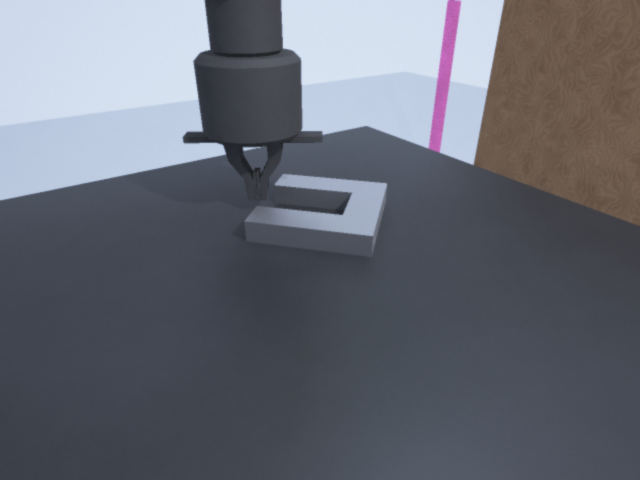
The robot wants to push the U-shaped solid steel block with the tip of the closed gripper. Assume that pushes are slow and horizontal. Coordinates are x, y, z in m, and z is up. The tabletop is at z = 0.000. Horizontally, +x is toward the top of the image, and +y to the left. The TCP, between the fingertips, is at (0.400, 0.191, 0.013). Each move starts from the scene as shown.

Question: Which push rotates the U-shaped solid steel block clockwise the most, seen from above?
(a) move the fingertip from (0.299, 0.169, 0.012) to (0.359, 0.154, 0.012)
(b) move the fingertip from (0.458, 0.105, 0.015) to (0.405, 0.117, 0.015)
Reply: (a)

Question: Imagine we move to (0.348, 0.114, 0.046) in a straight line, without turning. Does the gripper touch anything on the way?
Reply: No.

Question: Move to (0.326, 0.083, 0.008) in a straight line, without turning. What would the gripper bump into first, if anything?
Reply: The U-shaped solid steel block

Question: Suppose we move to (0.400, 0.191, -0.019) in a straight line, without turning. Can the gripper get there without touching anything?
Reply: No.
